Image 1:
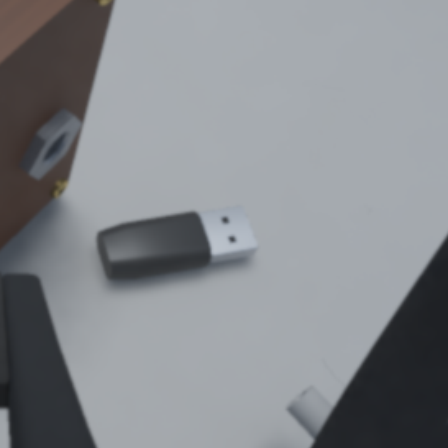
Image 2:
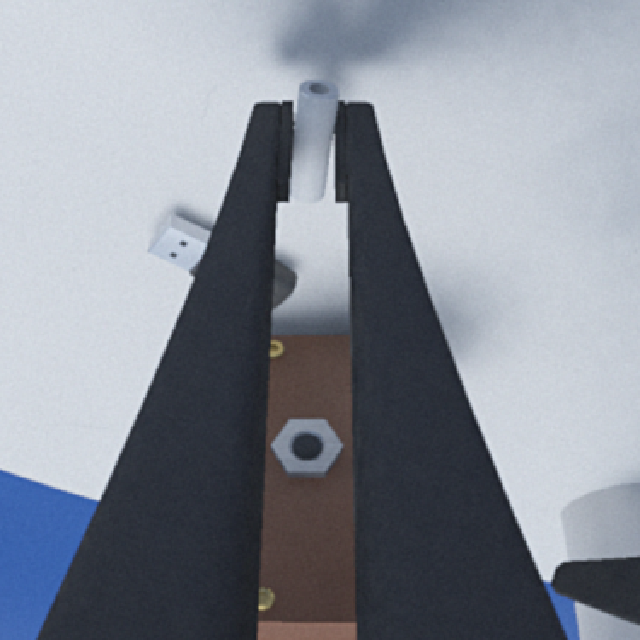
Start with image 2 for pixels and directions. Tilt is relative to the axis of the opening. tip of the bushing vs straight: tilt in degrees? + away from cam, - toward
-7°

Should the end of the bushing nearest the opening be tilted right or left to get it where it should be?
right

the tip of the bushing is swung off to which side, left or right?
left

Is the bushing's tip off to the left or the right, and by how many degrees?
The left, 7°

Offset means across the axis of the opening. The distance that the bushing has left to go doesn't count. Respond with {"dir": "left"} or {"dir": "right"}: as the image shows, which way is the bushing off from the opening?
{"dir": "right"}

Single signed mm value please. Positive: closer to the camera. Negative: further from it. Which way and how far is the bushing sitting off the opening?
-19.0

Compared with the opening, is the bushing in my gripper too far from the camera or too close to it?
It's too far from the camera.

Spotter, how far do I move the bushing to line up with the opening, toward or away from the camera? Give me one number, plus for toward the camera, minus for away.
+19.0 mm
